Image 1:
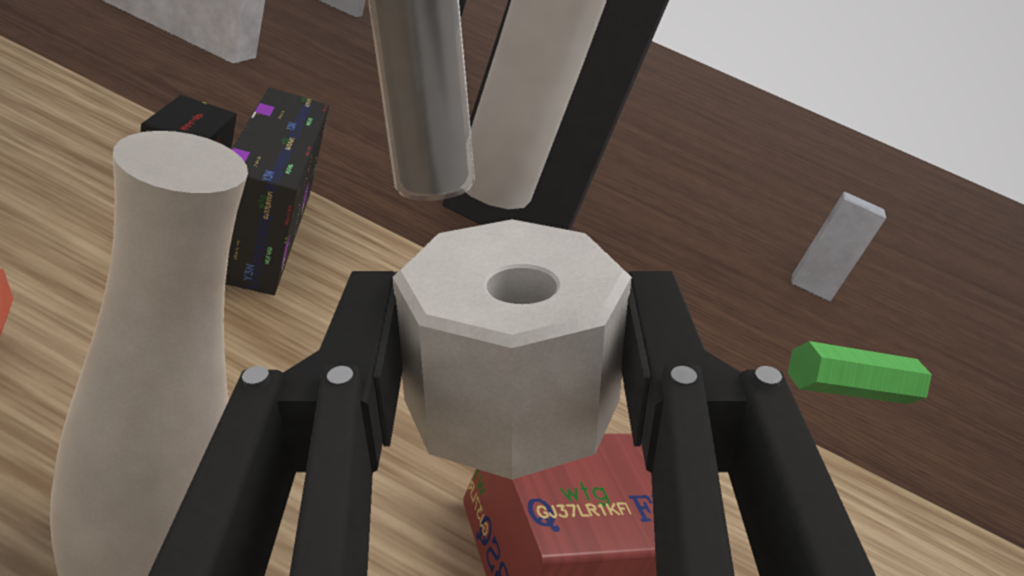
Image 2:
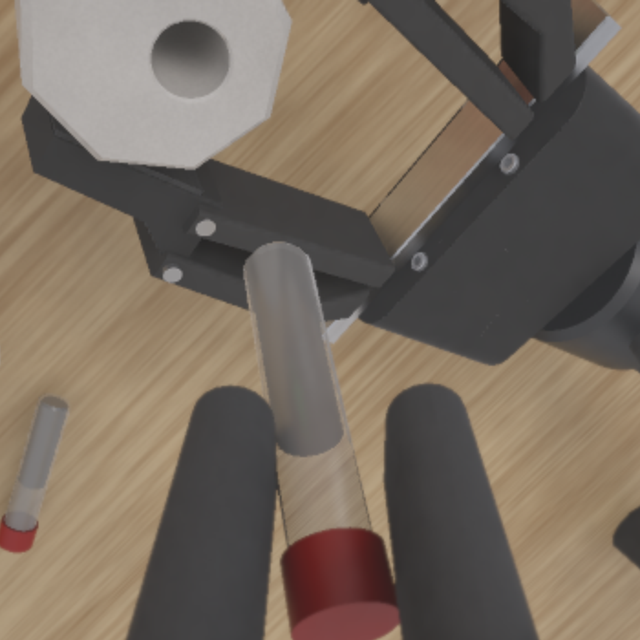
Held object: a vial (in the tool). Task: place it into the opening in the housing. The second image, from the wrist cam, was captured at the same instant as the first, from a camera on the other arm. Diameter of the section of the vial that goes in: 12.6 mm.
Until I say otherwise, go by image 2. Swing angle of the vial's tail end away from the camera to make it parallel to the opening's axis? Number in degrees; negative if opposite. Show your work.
Tip at (277, 266)
50 mm back along its center line: (320, 490)
If it were straight, that would be at (353, 484)
The difference has a component of 2.8 px closer to the camera
At about 3.47 px/mm, that's 2.8 / 3.47 = 0.8 mm
Its tail end leans asin(0.8 / 50) = 1° that way, so its tip points farther from the camera
Answer: +1

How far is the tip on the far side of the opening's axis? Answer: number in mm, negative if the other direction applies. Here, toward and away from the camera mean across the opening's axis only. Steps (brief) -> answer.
Image 2: tip at (277, 266), opening at (191, 62)
Image 1: tip at (435, 187), opening at (521, 283)
Let g be the gap along the axis, d the offset away from image 2's camera, and s the offset to the right in image 2
s ≈ 2.8 mm
In image 2 it looks 36.0 mm out along the axis: 0.48 g + 0.88 d - 0.02 s = 36.0
In image 1 it looks 14.9 mm out along the axis: 0.85 g - 0.4 d - 0.33 s = 14.9
Solving: g = 30.2 mm, d = 24.5 mm
Answer: +24.5

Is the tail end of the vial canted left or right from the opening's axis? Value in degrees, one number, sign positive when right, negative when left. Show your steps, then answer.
Tip at (277, 266)
50 mm back along its center line: (320, 490)
If it were straight, that would be at (353, 484)
The difference has a component of 33.2 px left
At about 6.67 px/mm, that's 33.2 / 6.67 = 5.0 mm
Its tail end leans asin(5.0 / 50) = 6° that way, so its tip points right
Answer: -6
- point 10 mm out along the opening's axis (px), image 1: (522, 239)
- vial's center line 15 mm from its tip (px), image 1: (424, 91)
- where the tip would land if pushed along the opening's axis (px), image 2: (243, 170)
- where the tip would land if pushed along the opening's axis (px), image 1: (444, 343)

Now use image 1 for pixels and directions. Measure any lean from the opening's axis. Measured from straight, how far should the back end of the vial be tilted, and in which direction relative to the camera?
5°, toward the camera
